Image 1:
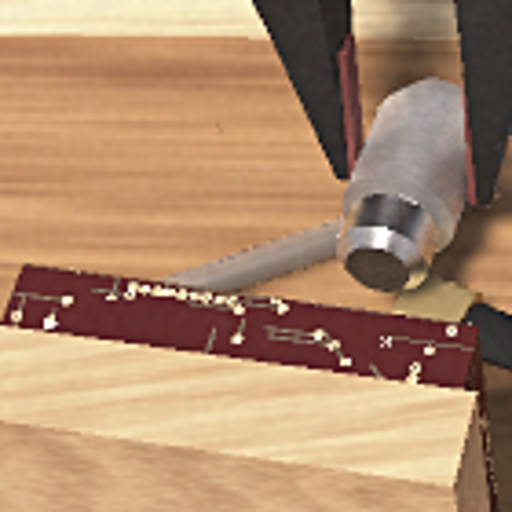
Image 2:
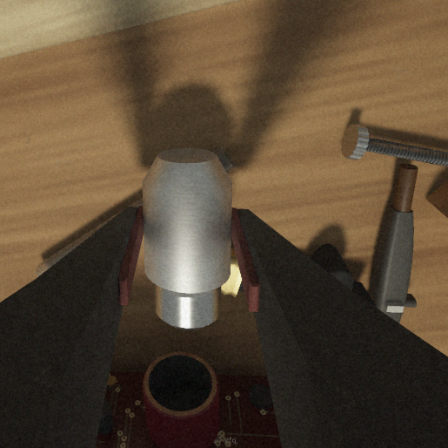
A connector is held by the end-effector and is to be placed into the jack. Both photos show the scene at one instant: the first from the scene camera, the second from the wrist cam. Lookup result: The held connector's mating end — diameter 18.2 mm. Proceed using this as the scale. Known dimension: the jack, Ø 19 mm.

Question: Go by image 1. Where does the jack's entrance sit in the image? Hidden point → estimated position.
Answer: [328, 381]
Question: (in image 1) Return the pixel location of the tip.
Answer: [377, 269]
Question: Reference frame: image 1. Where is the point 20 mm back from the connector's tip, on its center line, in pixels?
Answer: [406, 194]
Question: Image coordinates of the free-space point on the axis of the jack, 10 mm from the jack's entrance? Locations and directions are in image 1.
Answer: [341, 337]
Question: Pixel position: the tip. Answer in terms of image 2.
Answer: [187, 314]
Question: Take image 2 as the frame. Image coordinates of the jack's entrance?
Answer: [179, 381]
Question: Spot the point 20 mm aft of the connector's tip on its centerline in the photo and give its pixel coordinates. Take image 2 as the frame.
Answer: [187, 247]
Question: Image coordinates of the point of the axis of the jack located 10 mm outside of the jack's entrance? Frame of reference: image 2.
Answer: [178, 355]
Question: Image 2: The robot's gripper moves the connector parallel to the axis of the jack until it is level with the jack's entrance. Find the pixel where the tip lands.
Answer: [191, 385]
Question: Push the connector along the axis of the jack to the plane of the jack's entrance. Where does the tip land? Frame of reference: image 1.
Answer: [345, 380]
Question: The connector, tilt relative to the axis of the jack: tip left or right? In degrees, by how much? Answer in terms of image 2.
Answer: 3° left
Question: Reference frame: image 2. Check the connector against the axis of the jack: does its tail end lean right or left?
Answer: right
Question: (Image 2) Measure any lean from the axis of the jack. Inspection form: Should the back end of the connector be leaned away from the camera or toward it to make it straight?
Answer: The back end should be leaned 6° toward the camera.
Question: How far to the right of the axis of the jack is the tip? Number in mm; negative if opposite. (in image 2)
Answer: 3.4
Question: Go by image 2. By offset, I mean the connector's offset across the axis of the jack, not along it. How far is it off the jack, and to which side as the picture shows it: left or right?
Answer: 3.4 mm to the right
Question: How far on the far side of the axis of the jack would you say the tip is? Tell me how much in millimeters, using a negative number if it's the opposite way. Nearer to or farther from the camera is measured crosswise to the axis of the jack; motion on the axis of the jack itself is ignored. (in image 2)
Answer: -1.4
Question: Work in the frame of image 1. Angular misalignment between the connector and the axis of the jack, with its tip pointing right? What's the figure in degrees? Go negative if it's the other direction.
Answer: -4
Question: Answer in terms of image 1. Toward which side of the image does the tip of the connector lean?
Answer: Left
